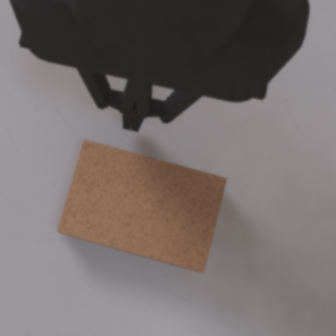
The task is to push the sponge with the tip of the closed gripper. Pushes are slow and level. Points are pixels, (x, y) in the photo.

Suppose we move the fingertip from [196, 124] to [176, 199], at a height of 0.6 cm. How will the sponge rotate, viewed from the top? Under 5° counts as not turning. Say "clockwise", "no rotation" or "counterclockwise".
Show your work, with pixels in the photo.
In the photo, it goes mostly down.
The center of mass is at [141, 206].
The push's line passes right of the center of mass.
Pushing down, right of the center of mass, turns it clockwise.
Answer: clockwise
